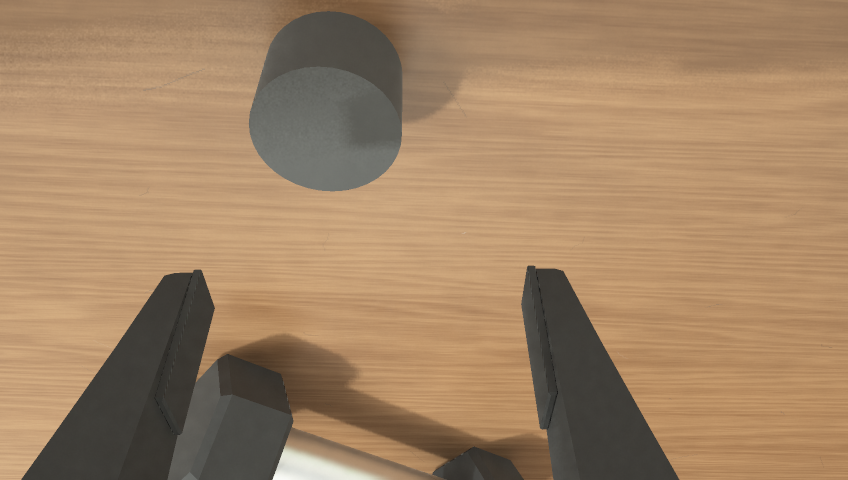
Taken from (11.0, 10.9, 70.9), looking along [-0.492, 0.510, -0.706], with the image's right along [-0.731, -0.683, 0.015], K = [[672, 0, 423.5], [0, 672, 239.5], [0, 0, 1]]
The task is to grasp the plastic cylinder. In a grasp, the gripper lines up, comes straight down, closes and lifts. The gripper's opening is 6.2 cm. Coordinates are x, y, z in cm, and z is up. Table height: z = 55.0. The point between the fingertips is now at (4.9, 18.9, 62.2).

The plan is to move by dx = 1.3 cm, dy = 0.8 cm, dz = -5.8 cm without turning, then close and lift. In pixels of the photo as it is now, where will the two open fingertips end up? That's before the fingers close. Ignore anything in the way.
(194, 107) and (439, 105)

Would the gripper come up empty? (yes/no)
no

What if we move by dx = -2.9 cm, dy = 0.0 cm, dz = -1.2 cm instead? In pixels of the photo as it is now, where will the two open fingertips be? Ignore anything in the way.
(329, 303) and (598, 300)

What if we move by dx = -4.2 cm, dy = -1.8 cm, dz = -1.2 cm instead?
(426, 290) and (699, 286)
